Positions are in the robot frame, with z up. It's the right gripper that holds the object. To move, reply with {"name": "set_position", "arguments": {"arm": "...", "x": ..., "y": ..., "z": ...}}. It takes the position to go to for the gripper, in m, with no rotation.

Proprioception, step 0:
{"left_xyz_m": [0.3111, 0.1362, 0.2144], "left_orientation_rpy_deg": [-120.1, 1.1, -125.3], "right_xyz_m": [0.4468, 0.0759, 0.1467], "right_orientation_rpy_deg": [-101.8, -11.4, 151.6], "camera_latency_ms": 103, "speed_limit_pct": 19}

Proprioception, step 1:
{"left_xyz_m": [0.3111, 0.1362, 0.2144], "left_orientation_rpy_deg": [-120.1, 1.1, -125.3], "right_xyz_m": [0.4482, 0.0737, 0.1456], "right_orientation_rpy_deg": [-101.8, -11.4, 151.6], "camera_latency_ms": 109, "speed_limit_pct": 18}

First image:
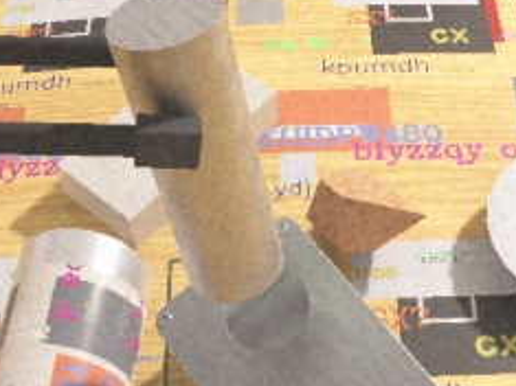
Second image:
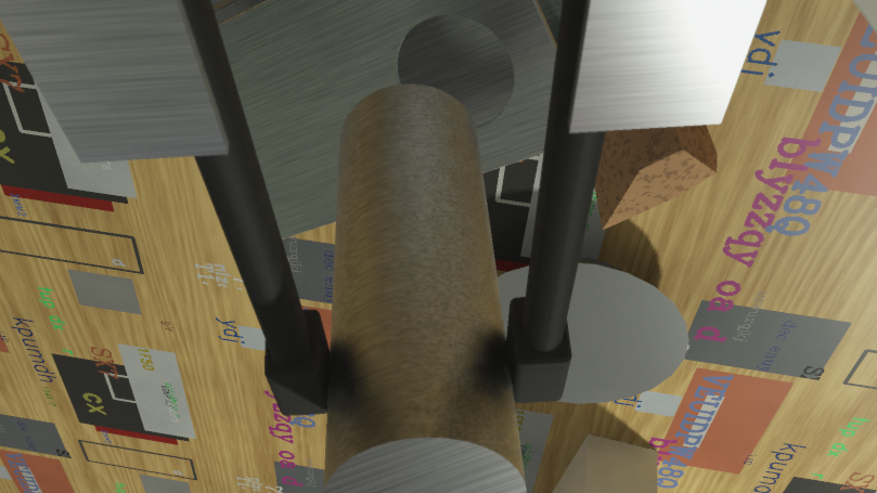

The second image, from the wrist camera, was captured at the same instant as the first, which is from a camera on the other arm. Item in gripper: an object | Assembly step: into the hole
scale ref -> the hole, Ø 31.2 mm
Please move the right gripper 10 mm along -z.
{"name": "set_position", "arguments": {"arm": "right", "x": 0.4482, "y": 0.0737, "z": 0.1356}}
